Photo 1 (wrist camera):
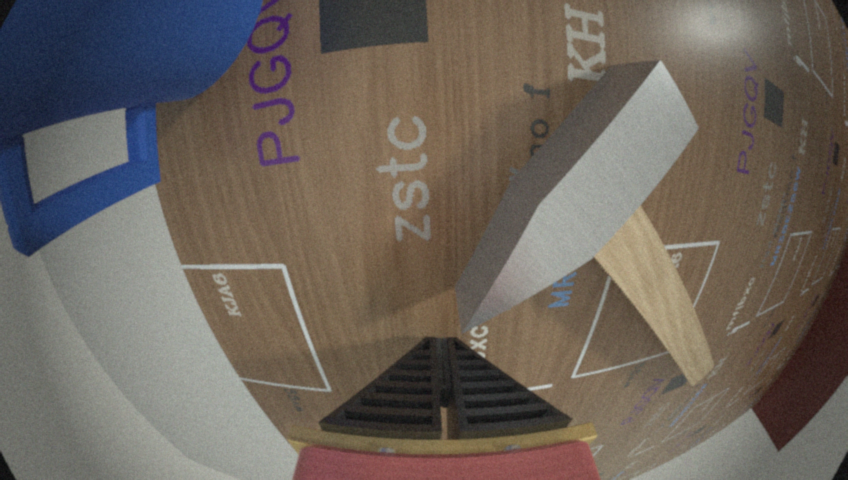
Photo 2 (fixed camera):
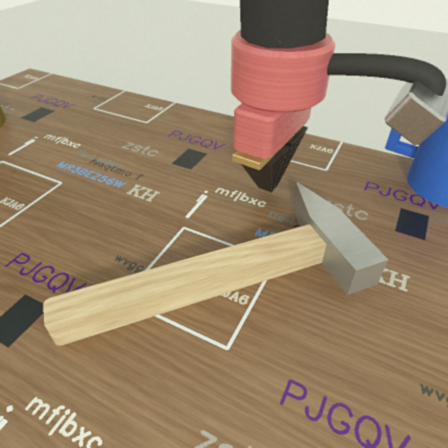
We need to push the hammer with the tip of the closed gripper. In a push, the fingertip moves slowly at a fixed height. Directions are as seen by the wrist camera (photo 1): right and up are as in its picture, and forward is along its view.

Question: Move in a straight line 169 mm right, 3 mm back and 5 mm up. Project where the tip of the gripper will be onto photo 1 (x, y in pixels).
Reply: (712, 305)

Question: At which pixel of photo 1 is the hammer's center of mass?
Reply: (603, 203)

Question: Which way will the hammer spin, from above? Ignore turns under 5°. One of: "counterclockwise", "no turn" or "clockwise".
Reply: counterclockwise
